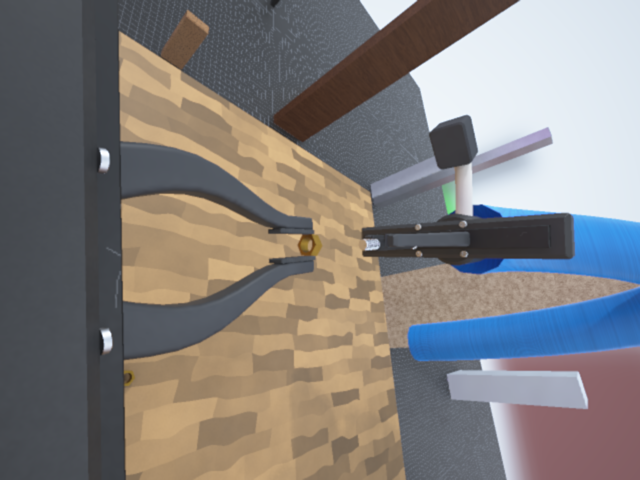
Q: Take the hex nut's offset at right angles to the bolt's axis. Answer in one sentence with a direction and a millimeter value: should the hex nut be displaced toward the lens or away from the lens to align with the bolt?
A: It should be displaced 6 mm toward the lens.

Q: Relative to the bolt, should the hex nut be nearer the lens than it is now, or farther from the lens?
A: Nearer
